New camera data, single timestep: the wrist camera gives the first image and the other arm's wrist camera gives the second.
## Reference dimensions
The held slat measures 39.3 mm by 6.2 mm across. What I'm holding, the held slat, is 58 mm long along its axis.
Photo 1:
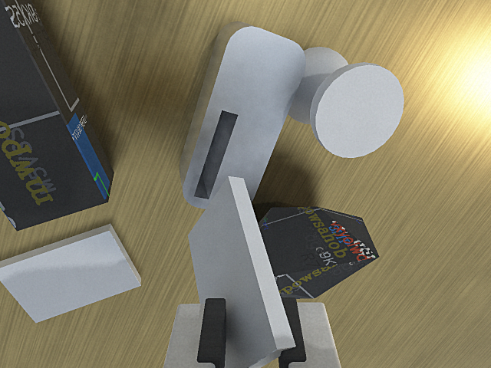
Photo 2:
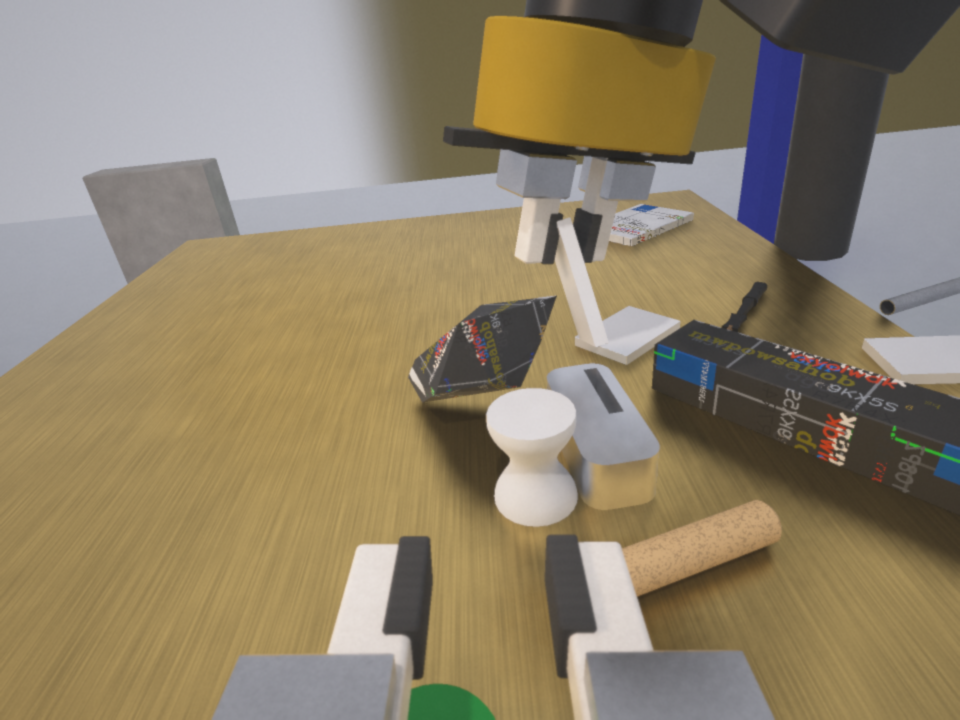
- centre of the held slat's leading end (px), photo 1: (213, 208)
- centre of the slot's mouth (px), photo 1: (215, 157)
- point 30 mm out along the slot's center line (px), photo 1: (227, 191)
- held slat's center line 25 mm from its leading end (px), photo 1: (227, 267)
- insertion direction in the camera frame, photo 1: [-0.22, -0.46, 0.86]
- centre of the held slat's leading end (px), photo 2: (593, 340)
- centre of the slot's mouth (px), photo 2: (602, 389)
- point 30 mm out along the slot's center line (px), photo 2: (603, 333)
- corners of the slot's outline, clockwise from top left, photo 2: (583, 369), (596, 367), (624, 411), (609, 413)
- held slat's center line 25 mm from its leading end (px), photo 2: (577, 291)
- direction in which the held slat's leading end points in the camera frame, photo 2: [0.32, 0.94, 0.13]
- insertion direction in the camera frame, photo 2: [0.09, 0.87, 0.49]
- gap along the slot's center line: 20 mm
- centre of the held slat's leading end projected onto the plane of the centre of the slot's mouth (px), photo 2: (592, 375)
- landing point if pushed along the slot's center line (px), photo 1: (206, 185)
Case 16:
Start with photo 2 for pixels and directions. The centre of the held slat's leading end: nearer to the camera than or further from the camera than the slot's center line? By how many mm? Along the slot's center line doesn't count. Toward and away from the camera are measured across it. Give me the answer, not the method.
13 mm further
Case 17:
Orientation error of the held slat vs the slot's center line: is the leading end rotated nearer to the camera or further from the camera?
nearer
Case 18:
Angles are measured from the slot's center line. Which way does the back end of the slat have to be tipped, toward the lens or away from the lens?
Toward the lens
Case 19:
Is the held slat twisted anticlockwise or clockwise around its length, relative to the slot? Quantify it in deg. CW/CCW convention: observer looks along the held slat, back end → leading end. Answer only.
2° clockwise
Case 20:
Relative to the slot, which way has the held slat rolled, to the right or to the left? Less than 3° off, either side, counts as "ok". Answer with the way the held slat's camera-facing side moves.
ok
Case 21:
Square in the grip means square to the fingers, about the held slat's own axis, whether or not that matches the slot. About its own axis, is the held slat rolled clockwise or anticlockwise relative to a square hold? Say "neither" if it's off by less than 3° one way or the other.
clockwise
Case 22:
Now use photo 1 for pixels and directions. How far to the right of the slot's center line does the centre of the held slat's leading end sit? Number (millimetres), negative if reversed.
-7
